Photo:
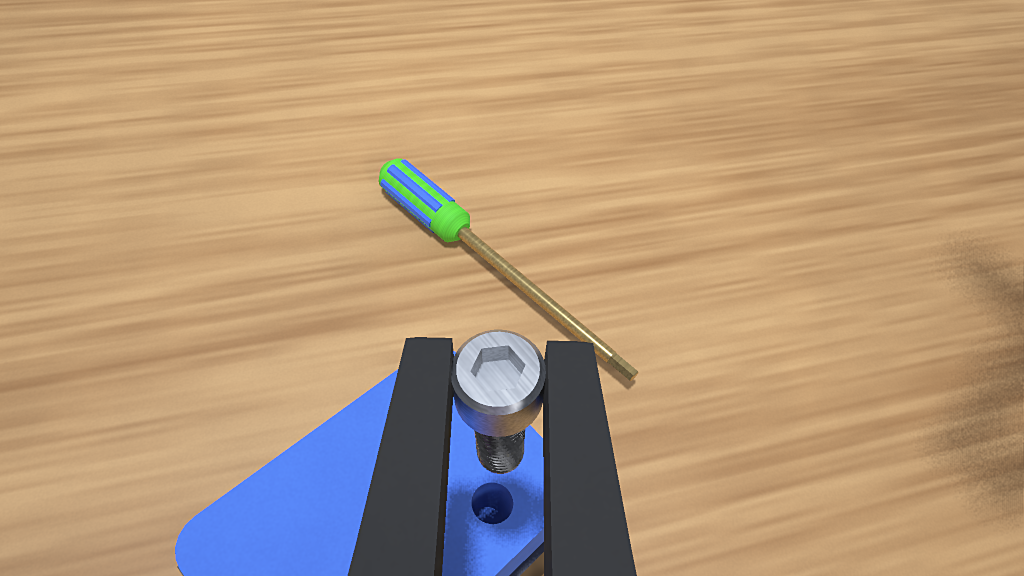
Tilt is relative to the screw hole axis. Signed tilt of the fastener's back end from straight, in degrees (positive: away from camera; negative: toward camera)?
-3°

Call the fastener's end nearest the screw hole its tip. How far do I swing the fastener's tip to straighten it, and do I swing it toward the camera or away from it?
3°, toward the camera

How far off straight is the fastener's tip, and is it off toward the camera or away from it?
3°, away from the camera

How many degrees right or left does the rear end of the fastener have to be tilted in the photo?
6° right.

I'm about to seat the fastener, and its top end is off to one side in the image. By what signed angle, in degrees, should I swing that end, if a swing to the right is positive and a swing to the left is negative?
6°

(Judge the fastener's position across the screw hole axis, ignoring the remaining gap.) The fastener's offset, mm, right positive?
-1.0 mm

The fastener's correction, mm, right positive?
1.0 mm

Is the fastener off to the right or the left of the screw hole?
It's off to the left.

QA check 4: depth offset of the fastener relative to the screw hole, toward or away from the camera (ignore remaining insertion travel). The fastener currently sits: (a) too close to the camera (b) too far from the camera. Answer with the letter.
a

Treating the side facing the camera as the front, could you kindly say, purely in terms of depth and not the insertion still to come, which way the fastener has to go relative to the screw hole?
Toward the back
